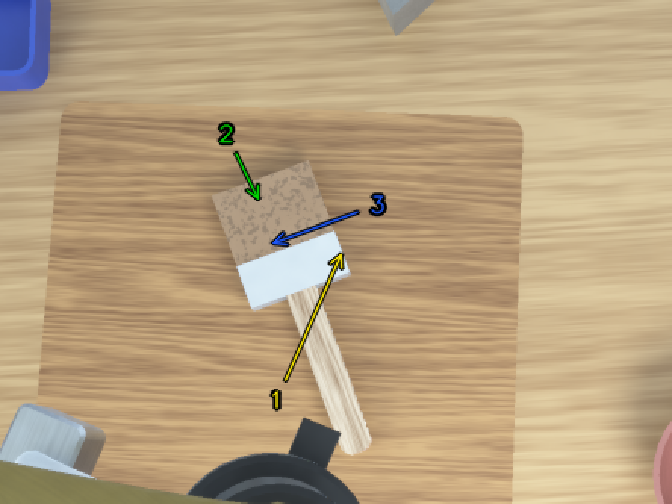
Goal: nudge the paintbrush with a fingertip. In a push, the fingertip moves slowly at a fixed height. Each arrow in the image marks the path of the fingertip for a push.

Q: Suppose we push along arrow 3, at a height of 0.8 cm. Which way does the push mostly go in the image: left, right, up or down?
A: left

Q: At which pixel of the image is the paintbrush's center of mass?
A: (297, 281)

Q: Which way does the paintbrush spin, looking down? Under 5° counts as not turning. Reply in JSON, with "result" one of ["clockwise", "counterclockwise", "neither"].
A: {"result": "counterclockwise"}
